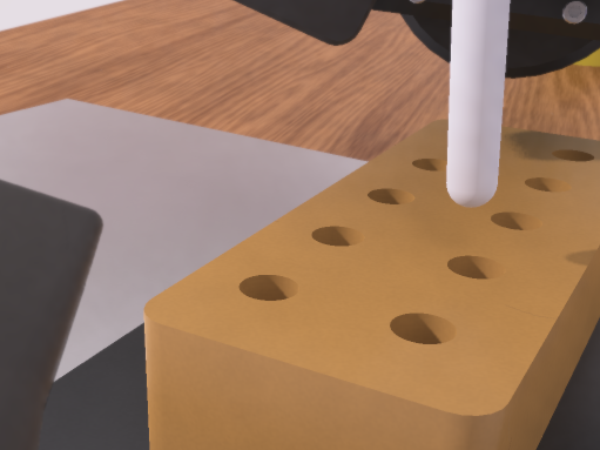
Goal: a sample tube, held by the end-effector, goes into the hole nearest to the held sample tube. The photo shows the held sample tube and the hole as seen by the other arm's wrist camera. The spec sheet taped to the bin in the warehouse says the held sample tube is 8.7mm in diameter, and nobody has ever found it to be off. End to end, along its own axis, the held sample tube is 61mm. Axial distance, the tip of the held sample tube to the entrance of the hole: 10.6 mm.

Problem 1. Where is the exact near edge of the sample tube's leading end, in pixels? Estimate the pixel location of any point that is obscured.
[470, 209]

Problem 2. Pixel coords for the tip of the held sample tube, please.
[470, 204]

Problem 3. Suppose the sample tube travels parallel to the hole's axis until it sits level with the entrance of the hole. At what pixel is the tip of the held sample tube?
[462, 259]

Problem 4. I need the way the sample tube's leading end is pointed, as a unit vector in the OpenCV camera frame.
[0.09, 0.85, 0.53]

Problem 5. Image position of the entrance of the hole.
[476, 267]

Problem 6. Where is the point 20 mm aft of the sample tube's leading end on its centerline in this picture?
[476, 94]

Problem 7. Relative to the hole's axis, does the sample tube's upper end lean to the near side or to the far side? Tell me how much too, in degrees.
7° to the near side

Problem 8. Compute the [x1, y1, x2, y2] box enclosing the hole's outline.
[447, 255, 505, 279]

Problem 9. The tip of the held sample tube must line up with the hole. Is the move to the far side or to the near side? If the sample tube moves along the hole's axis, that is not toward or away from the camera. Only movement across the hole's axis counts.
Near side

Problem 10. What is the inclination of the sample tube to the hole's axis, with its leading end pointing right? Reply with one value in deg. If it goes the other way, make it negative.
4

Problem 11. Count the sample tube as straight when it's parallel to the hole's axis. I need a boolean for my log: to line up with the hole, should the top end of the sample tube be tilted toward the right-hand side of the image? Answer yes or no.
yes
